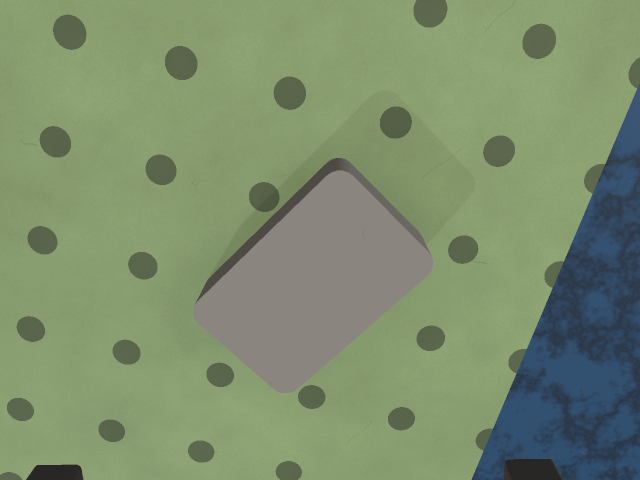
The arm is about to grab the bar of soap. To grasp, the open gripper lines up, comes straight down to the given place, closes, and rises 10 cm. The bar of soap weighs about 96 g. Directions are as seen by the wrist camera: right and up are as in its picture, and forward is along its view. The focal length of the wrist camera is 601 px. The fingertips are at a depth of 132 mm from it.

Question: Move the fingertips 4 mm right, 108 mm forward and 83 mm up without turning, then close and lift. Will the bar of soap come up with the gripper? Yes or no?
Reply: No
